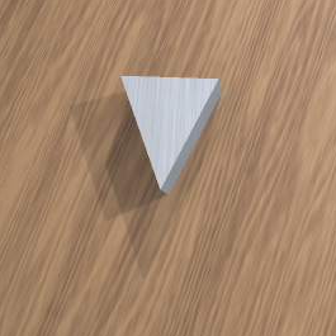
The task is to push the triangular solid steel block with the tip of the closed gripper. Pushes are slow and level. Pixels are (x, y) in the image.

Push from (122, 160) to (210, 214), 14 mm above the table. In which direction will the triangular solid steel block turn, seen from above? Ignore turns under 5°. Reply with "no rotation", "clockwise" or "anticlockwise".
anticlockwise
